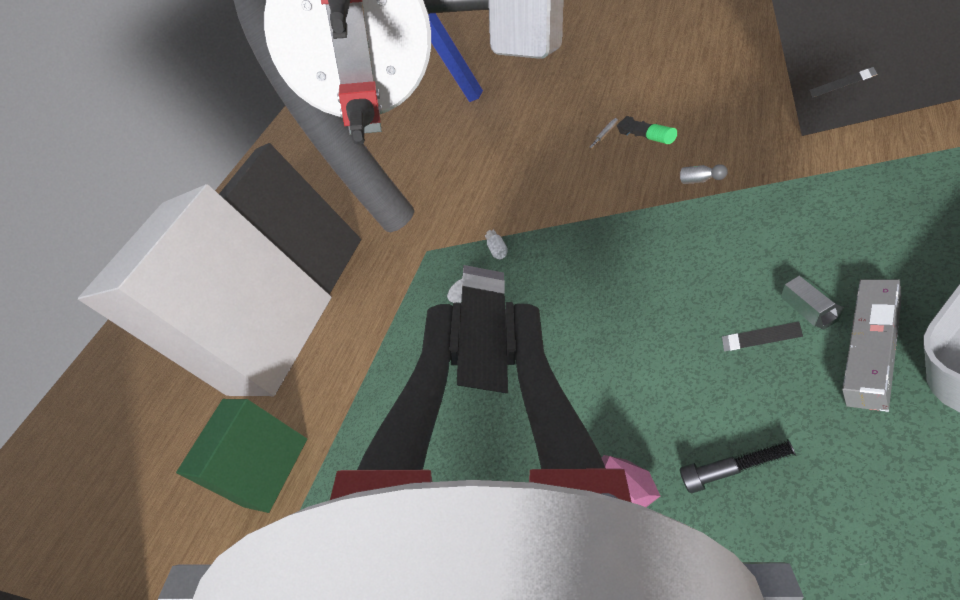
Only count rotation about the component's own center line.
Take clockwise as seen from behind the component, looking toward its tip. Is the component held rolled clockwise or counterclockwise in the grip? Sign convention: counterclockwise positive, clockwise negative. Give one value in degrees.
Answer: -14

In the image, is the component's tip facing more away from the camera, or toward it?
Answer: away

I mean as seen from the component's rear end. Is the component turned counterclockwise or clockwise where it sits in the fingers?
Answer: clockwise

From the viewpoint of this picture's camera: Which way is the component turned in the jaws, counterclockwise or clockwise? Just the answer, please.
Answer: clockwise
